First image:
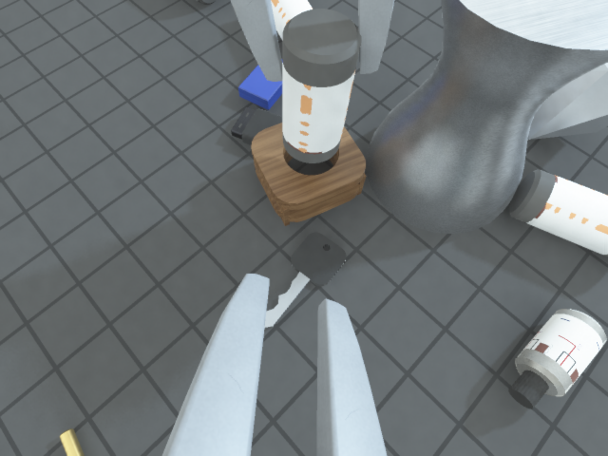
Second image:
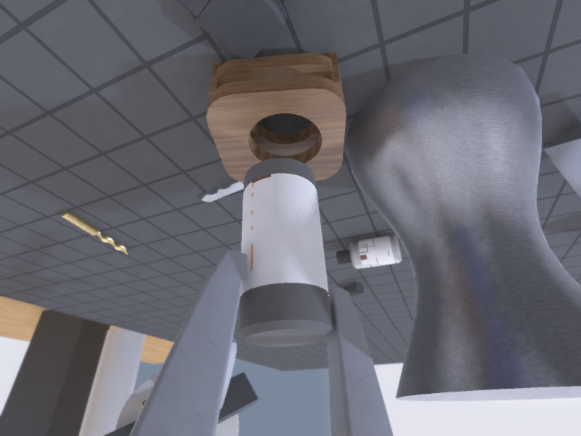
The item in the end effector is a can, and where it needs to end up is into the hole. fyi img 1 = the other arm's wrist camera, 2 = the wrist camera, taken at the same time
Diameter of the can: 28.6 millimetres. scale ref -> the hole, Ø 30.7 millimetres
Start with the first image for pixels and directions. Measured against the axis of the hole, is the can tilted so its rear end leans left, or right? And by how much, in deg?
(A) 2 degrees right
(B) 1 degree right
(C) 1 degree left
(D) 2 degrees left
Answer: A
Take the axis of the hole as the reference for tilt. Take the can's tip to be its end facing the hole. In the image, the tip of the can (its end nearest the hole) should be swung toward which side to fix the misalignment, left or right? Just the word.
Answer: right
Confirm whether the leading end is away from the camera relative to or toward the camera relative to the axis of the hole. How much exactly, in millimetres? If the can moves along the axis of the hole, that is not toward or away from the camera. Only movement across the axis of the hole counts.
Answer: Toward, 5 mm
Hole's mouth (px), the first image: [311, 151]
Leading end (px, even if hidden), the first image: [311, 142]
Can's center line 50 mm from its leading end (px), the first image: [319, 59]
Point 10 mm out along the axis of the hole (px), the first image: [311, 139]
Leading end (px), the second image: [279, 178]
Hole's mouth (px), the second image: [285, 142]
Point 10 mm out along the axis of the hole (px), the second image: [285, 160]
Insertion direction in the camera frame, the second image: [-0.01, -0.85, 0.53]
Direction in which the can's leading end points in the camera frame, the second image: [-0.05, -0.85, 0.53]
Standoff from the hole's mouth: 15 mm
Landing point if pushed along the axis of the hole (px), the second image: [279, 151]
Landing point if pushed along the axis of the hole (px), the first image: [310, 159]
